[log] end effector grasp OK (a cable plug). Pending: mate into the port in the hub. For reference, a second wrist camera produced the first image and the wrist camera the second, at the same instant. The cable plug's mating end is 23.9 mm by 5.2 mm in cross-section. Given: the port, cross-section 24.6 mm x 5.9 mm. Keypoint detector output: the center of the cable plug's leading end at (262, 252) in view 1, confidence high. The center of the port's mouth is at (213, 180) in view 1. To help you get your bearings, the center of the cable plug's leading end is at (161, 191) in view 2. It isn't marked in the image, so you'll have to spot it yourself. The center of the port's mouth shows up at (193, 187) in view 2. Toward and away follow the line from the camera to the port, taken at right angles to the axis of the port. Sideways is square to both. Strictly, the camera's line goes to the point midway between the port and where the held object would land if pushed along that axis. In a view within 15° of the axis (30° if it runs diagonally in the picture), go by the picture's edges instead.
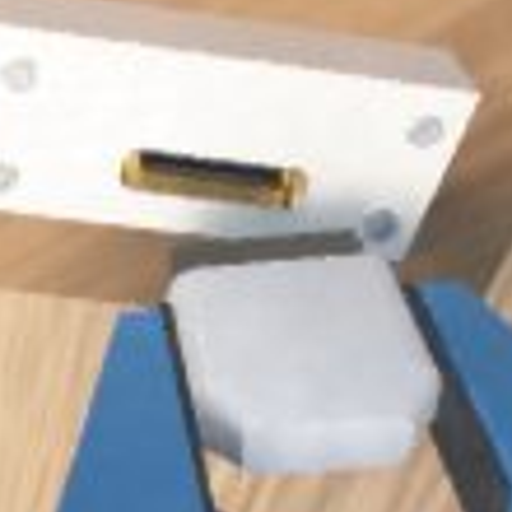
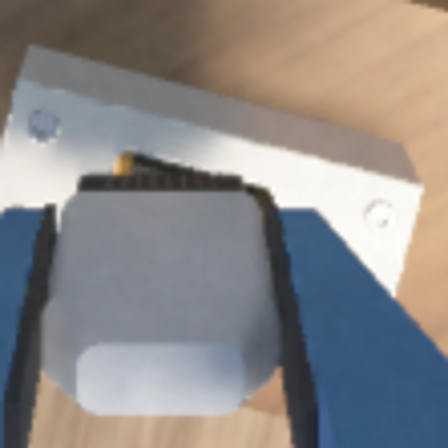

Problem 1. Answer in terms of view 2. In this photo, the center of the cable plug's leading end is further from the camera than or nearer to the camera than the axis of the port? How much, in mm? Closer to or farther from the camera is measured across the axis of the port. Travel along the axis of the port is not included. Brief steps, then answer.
View 2: tip at (161, 191), port at (193, 187)
View 1: tip at (262, 252), port at (213, 180)
Let g be the gap along the axis, d the offset away from view 2's camera, and s the offset to the right in view 2
s ≈ -4.7 mm
In view 2 it looks 0.2 mm out along the axis: 0.48 g + 0.88 d + 0.03 s = 0.2
In view 1 it looks 10.8 mm out along the axis: 0.54 g - 0.82 d - 0.2 s = 10.8
Solving: g = 10.3 mm, d = -5.2 mm
Final answer: nearer, 5.2 mm
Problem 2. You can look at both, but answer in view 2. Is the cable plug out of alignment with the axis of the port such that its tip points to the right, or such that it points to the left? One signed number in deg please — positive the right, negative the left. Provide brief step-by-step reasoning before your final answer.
Tip at (161, 191)
30 mm back along its center line: (160, 339)
If it were straight, that would be at (160, 339)
The difference has a component of 0.0 px to the left
At about 8.97 px/mm, that's 0.0 / 8.97 = 0.0 mm
Its rear end leans asin(0.0 / 30) = 0° that way
Final answer: 0
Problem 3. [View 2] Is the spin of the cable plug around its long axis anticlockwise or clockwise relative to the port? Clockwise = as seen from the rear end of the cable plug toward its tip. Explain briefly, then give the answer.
Across its tip, its midline runs from (76, 191) to (245, 191)
Matched to the port, that would run from (79, 169) to (243, 213)
So it's rolled about 15° anticlockwise
Final answer: anticlockwise
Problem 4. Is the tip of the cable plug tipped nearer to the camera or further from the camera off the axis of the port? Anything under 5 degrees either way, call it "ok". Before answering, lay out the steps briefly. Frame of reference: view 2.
If it were straight, the cable plug would be seen about 29° from end-on
It's seen about 29° from end-on
Its rear end leans 29 - 29 = 0°
Final answer: ok
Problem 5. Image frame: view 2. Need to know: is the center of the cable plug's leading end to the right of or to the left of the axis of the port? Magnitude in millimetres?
left, 4.7 mm
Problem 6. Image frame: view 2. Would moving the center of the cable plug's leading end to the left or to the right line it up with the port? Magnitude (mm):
right, 4.7 mm
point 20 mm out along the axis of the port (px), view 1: (239, 266)
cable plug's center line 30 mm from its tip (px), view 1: (313, 407)
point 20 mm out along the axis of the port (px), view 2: (197, 270)
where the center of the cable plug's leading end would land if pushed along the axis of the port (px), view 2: (161, 154)
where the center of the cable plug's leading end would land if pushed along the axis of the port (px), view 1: (248, 209)
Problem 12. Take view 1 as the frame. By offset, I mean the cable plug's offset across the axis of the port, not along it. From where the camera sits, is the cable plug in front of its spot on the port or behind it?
behind
